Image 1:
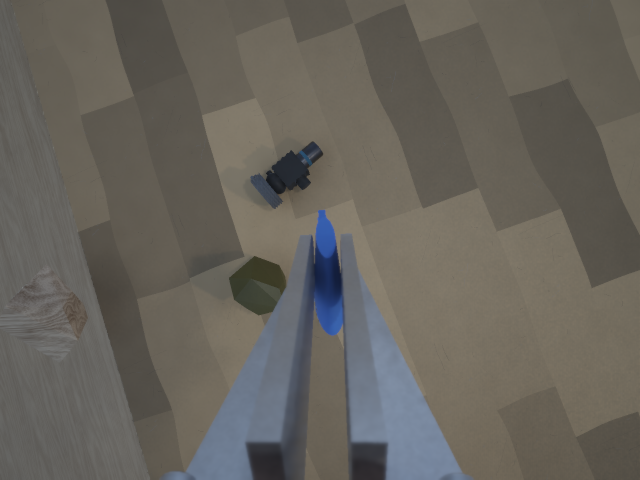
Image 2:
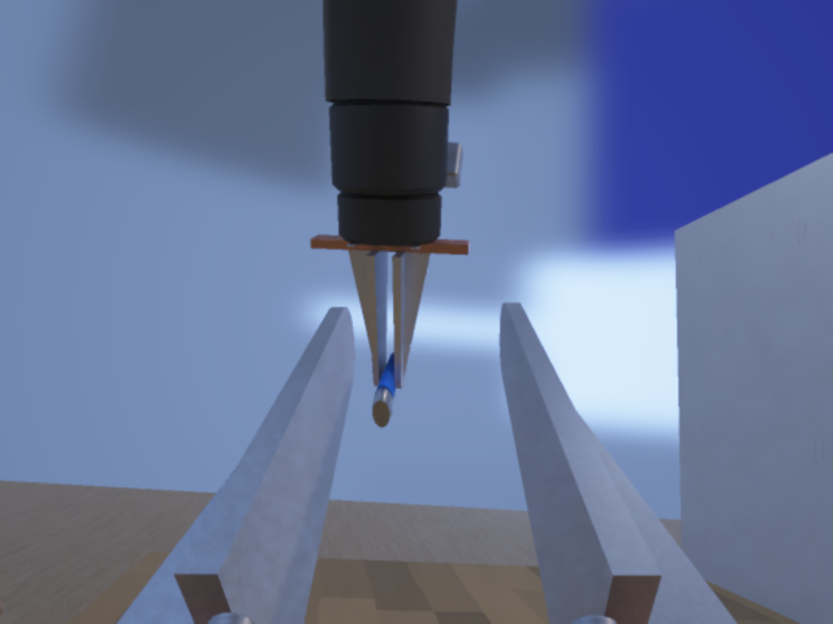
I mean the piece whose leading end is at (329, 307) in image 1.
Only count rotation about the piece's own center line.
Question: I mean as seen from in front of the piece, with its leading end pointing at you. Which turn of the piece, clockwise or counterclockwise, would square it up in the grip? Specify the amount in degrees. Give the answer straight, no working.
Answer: counterclockwise, 5°

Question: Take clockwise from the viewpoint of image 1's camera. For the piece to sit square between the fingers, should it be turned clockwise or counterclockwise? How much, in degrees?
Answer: clockwise, 5°

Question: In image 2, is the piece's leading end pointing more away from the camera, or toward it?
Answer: toward

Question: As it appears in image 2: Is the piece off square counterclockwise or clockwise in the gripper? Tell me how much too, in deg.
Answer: clockwise, 5°
